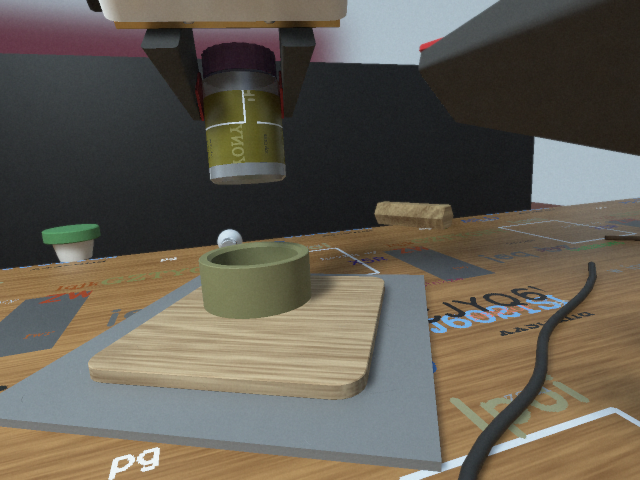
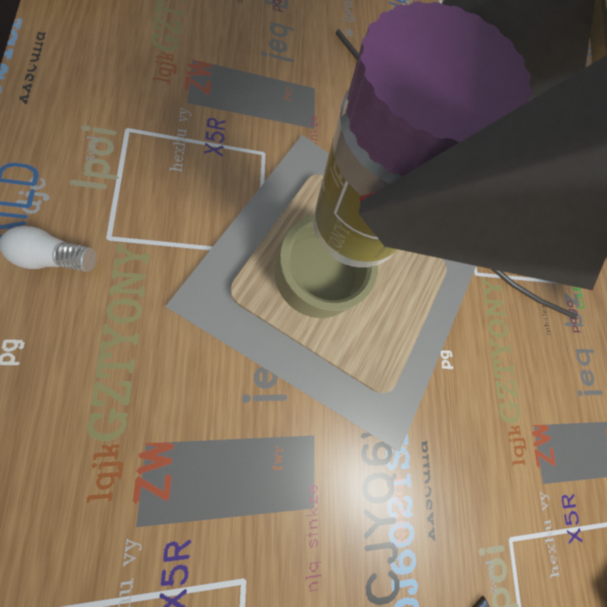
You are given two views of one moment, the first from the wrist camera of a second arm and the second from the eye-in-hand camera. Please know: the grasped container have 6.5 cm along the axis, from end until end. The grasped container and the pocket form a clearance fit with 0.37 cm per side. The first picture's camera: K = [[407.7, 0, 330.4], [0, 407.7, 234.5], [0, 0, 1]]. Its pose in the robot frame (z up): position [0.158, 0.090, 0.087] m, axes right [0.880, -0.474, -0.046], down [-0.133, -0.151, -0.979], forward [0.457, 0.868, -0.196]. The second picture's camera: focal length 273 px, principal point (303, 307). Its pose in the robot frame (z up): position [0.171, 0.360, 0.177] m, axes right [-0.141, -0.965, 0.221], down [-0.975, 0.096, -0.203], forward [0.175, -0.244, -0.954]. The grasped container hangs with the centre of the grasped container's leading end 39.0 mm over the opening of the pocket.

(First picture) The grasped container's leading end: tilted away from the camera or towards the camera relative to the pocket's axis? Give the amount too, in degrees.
Towards, 7 deg
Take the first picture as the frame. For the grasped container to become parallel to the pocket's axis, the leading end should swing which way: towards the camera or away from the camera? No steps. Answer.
Away
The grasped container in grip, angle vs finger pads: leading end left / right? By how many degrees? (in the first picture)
Right, 1 deg
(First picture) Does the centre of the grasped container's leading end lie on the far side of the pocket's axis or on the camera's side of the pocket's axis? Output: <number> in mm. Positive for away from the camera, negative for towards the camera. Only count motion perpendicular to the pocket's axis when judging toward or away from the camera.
1
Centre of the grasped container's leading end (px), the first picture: (249, 181)
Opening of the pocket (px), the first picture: (255, 252)
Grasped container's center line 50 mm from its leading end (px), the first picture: (241, 86)
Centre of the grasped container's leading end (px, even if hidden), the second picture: (357, 226)
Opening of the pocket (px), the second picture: (331, 260)
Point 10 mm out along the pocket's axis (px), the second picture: (337, 253)
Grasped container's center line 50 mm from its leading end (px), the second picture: (412, 129)
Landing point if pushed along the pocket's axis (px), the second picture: (329, 259)
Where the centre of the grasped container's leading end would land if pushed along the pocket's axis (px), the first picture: (255, 252)
